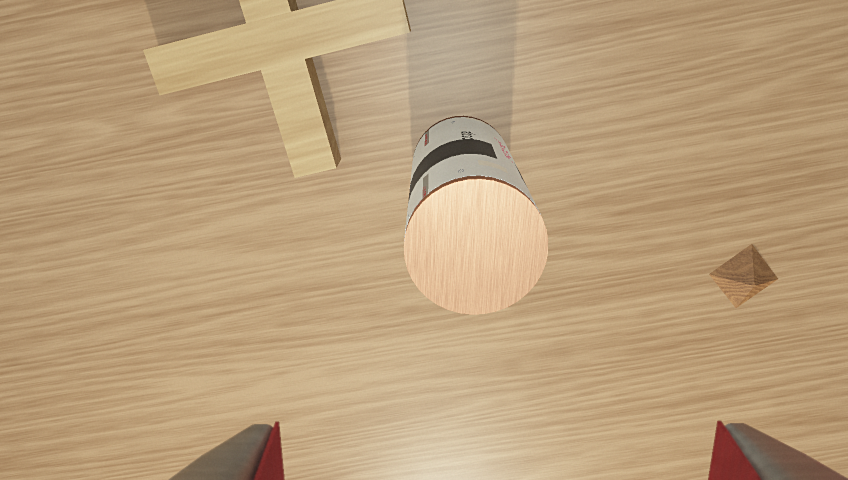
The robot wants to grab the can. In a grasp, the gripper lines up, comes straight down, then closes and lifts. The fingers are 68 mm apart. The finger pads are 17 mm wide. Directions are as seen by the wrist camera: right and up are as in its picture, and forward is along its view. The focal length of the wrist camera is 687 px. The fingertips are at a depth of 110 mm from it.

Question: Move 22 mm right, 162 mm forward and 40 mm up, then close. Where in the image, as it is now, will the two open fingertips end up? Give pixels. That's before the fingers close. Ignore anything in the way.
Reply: (421, 232) and (593, 231)

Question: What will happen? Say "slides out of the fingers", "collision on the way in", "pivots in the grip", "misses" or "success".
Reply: collision on the way in

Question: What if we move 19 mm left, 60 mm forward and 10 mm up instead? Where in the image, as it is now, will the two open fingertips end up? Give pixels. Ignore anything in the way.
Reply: (258, 345) and (532, 344)

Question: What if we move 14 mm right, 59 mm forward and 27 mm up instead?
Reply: (388, 278) and (665, 277)

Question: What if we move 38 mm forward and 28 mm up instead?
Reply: (319, 281) and (635, 279)

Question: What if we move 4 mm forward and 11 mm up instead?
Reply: (288, 391) and (699, 390)
